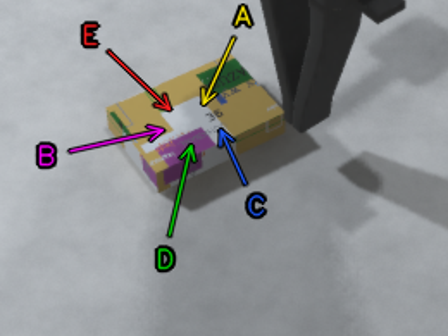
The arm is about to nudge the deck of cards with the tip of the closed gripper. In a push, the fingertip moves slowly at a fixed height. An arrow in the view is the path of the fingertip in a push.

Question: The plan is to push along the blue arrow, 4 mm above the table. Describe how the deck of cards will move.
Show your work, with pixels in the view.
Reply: The push goes from [245, 183] to [220, 130].
In the view, it goes mostly up.
The center of mass is at [195, 120]. Projected to the push's height, it's at [196, 125].
The push's line passes right of the center of mass.
Pushing up, right of the center of mass, turns it counterclockwise.
Answer: It slides, and turns counterclockwise by about 10° (seen from above).
